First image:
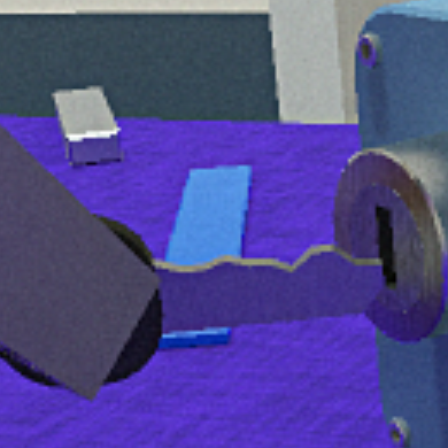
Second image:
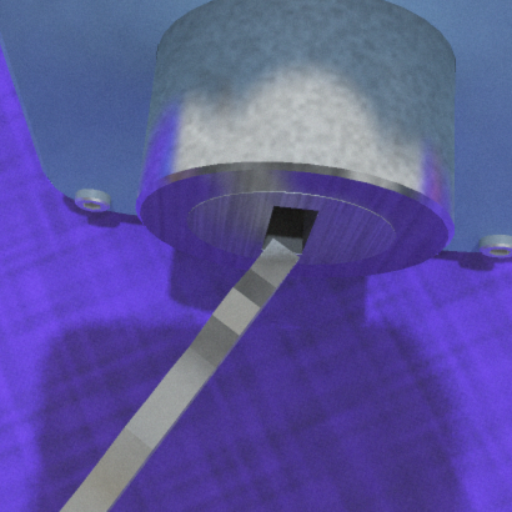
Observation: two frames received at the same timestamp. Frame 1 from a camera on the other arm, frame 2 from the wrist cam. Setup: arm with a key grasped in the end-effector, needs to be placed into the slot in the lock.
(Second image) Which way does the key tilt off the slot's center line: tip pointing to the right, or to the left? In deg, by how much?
right, 31°
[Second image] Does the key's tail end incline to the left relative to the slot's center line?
yes
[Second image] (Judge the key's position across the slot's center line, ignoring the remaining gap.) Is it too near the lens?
No
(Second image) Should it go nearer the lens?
Yes
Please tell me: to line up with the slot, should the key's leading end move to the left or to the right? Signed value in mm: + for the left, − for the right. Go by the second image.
0
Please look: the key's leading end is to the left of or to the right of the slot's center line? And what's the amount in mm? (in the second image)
0 mm
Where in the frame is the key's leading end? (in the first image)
(382, 272)
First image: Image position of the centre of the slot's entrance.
(386, 248)
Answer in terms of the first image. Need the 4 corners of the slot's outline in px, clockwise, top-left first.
(375, 204), (391, 209), (397, 291), (381, 285)
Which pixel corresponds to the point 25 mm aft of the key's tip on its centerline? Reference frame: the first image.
(165, 293)
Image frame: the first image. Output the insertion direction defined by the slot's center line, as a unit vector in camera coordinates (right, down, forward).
[0.81, -0.31, 0.50]
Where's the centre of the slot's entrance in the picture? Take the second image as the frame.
(288, 231)
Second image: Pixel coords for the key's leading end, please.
(283, 252)
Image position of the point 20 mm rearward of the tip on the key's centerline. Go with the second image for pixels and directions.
(117, 469)
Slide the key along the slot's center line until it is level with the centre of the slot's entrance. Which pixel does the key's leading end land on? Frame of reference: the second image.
(284, 242)
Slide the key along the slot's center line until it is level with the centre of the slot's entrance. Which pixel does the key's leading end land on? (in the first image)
(388, 270)
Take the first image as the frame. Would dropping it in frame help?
No
